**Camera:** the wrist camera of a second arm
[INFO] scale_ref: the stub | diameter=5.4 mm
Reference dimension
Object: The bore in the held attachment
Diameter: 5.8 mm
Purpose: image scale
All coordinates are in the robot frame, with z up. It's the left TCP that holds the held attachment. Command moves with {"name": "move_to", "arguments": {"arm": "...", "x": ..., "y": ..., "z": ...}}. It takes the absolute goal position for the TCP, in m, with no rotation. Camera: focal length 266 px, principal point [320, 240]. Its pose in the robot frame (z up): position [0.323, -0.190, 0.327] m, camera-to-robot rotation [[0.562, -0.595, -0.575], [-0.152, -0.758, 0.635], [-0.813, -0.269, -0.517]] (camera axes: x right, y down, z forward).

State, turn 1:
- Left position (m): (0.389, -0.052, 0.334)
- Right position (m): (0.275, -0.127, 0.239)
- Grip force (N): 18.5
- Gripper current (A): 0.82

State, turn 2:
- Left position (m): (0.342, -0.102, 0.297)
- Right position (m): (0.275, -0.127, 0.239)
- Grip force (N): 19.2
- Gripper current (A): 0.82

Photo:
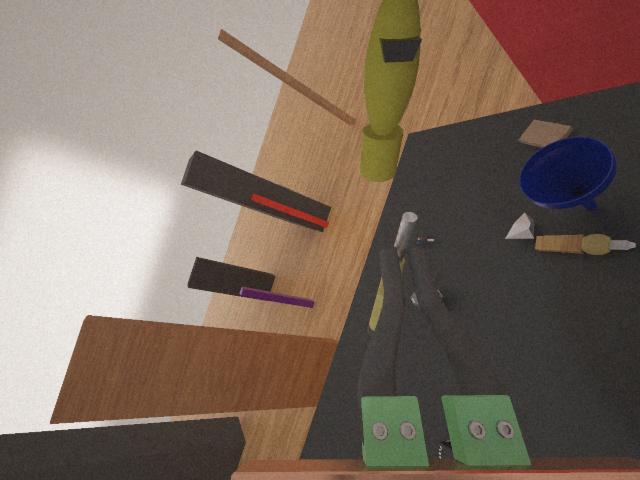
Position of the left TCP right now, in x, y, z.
(0.342, -0.102, 0.297)
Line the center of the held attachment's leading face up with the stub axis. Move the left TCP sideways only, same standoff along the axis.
{"name": "move_to", "arguments": {"arm": "left", "x": 0.347, "y": -0.122, "z": 0.291}}
